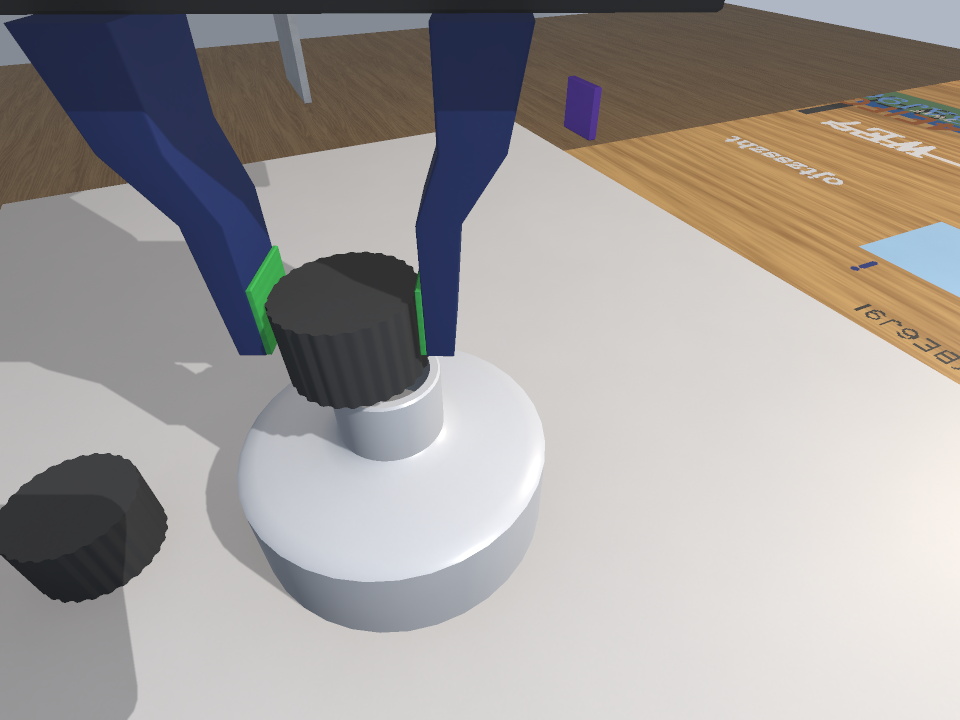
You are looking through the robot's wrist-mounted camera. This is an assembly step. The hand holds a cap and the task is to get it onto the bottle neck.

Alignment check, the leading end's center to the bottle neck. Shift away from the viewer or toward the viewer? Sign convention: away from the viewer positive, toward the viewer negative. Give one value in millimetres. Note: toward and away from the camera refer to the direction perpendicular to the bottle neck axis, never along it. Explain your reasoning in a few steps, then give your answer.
Leading end at (360, 360), bottle neck at (383, 369)
Gap along the axis ≈ 2.7 mm
Pushed straight on, it lands at (362, 369)
Its miss has a component of 3.9 px away from the viewer
Scale that way ≈ 2.97 px/mm
Offset = 3.9 / 2.97 = 1.3 mm
Answer: -1.3

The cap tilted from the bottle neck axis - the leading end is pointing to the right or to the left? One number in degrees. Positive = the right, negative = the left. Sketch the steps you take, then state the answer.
Leading end at (360, 360)
10 mm back along its center line: (351, 322)
If it were straight, that would be at (353, 323)
The difference has a component of 2.1 px to the left
At about 5.0 px/mm, that's 2.1 / 5.0 = 0.4 mm
Its rear end leans asin(0.4 / 10) = 2° that way, so its leading end points to the right
Answer: 2

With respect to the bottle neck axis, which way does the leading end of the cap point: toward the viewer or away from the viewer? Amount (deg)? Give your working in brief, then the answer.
If it were straight, the cap would be seen about 50° from end-on
It's seen about 52° from end-on
Its rear end leans 52 - 50 = 2° away from the viewer, so its leading end points toward the viewer
Answer: 2 degrees toward
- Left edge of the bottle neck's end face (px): (328, 379)
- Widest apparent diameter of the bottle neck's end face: 110 px
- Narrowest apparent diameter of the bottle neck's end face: 71 px
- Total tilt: 3 degrees
